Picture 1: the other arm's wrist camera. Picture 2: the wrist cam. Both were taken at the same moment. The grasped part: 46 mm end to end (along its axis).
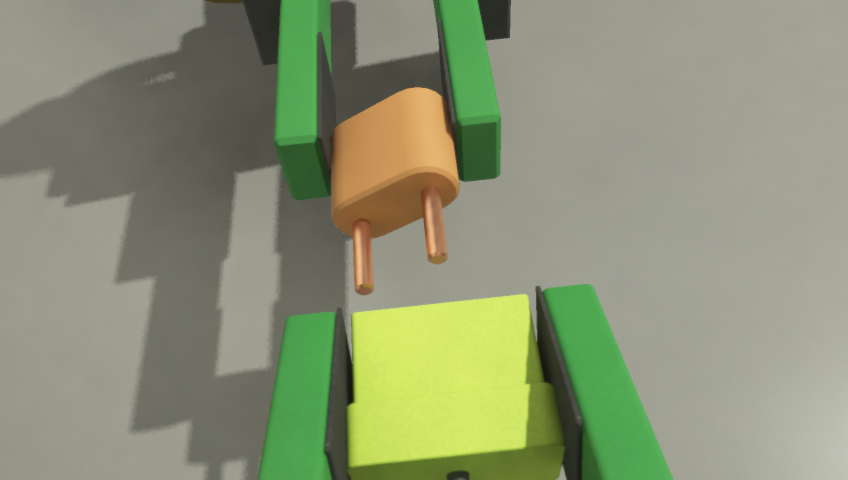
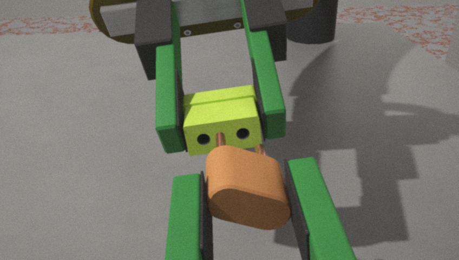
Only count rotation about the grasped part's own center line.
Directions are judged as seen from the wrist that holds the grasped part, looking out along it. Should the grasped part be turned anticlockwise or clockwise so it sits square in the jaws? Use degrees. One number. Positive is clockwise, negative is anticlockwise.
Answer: -28
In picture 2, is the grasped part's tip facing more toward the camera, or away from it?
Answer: Away
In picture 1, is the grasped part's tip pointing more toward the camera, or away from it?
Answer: Toward
